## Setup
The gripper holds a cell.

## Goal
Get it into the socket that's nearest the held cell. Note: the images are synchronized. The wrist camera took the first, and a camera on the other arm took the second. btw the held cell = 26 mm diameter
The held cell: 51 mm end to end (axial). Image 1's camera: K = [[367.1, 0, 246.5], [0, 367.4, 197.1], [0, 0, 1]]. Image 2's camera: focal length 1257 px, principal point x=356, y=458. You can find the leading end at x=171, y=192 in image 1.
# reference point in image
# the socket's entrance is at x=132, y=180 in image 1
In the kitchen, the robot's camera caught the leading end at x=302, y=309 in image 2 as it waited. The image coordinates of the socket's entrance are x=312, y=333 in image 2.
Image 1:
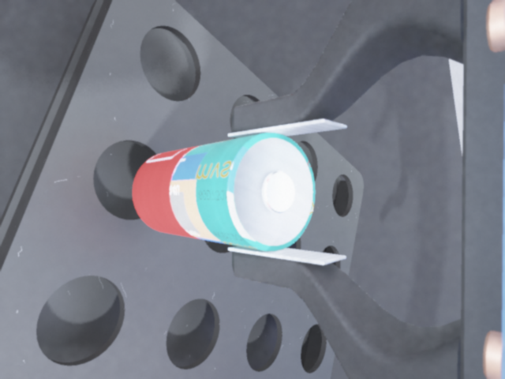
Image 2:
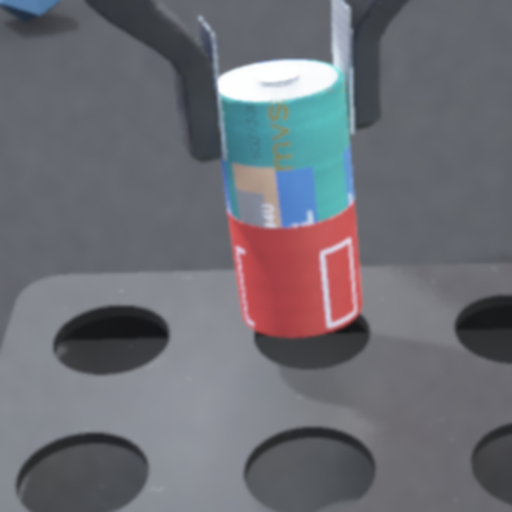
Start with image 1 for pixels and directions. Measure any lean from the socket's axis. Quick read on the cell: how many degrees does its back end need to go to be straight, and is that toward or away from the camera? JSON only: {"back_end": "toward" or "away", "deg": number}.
{"back_end": "away", "deg": 9}
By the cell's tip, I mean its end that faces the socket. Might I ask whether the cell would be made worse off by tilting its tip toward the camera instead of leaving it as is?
No
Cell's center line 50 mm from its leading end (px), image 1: x=276, y=192
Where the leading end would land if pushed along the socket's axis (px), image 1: x=150, y=192
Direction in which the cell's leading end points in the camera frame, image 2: [0.07, 0.82, 0.56]
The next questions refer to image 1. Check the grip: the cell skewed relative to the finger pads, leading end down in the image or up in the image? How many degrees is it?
0°
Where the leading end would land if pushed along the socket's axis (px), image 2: x=305, y=354
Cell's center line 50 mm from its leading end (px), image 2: x=277, y=80
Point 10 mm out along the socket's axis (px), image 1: x=149, y=179
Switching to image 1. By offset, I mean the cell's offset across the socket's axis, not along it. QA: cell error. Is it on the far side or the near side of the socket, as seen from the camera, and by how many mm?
Far side, 6.6 mm
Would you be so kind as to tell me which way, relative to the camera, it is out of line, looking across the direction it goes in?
Away from the camera
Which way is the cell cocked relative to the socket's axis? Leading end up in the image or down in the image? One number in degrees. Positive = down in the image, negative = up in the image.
0
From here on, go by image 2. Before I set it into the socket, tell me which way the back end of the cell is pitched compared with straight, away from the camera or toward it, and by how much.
Away from the camera by 8°
